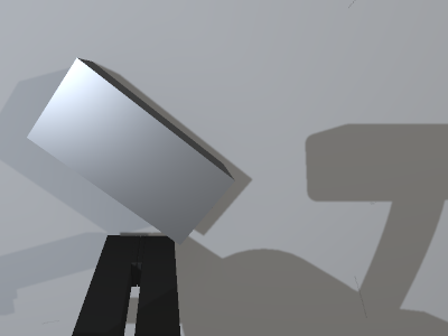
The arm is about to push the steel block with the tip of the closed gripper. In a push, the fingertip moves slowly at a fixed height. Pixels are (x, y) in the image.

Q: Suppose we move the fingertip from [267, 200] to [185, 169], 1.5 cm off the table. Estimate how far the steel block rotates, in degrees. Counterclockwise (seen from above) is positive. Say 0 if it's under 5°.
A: 0
